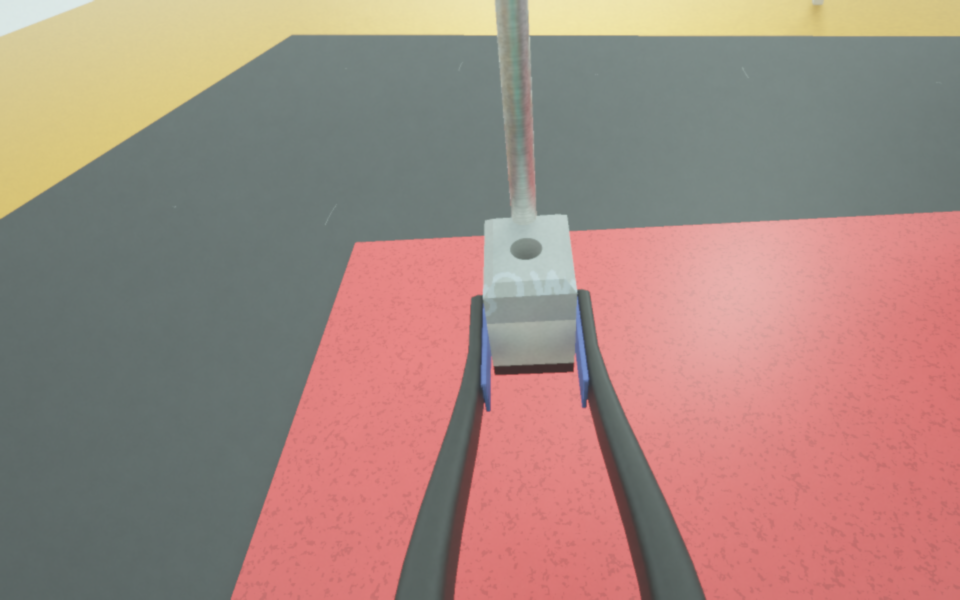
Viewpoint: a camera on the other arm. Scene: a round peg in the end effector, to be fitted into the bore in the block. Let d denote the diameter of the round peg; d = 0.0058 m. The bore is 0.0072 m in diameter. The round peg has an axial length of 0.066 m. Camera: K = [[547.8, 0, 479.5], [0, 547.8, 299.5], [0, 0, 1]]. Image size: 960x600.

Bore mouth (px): [526, 248]
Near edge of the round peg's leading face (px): [524, 225]
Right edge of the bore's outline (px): [542, 247]
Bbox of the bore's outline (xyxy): [510, 237, 542, 260]
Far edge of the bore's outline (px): [525, 237]
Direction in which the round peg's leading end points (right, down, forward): [0.11, 0.67, 0.74]
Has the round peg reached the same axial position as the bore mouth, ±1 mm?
Yes
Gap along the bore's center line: 0.2 mm
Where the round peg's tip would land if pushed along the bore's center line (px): [524, 217]
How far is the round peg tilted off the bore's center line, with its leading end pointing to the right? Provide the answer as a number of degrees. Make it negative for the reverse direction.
0
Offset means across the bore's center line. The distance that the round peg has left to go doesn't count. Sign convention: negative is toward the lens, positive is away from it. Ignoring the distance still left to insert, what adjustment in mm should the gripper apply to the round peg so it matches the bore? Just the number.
-10.7
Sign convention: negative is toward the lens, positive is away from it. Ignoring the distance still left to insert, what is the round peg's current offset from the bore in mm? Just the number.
10.7
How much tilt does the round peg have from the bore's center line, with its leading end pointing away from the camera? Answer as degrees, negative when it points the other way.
0
